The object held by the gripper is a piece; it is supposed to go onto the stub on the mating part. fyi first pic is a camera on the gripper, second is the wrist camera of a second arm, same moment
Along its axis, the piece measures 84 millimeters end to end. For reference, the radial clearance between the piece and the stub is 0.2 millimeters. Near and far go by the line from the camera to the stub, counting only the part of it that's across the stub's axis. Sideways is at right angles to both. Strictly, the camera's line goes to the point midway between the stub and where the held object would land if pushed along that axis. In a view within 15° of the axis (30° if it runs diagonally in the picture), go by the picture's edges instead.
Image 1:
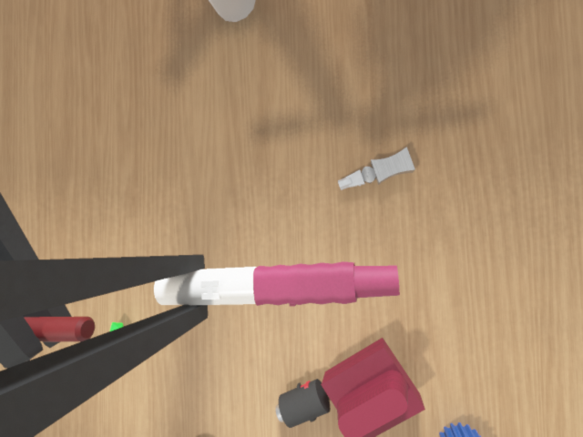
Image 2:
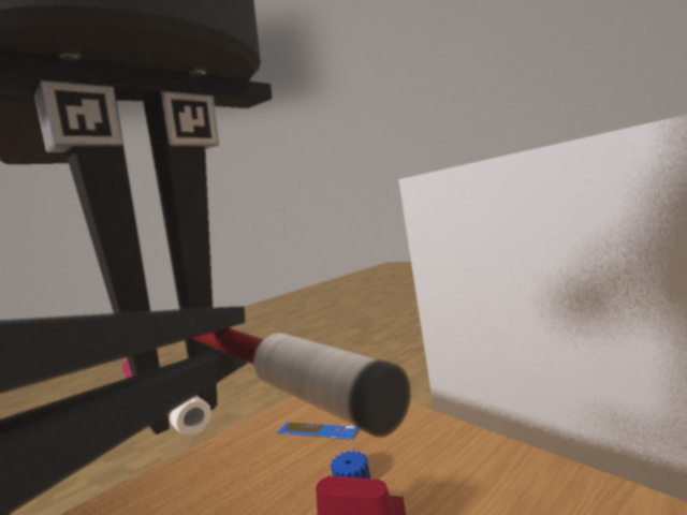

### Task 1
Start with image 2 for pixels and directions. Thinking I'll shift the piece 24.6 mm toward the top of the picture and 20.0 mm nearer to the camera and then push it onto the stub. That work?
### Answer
Yes. It's already straight, so go ahead.
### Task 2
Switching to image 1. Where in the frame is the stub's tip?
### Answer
(87, 329)
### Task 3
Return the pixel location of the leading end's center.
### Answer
(163, 288)
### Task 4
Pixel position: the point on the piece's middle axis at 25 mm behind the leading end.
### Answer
(225, 286)
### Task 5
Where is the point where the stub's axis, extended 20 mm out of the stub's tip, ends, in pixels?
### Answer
(148, 328)
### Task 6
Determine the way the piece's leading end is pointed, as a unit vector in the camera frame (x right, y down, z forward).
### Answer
[-0.97, 0.08, 0.24]
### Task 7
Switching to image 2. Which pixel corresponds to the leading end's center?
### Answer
(194, 417)
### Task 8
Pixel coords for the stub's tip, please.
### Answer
(197, 328)
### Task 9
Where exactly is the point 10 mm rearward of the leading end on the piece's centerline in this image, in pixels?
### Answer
(183, 409)
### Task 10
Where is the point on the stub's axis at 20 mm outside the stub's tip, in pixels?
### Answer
(177, 321)
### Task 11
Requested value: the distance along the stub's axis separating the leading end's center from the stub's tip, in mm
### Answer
3.4 mm
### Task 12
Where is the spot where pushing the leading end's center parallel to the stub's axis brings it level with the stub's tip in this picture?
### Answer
(197, 421)
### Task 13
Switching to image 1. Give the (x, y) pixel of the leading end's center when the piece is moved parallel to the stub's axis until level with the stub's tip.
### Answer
(156, 288)
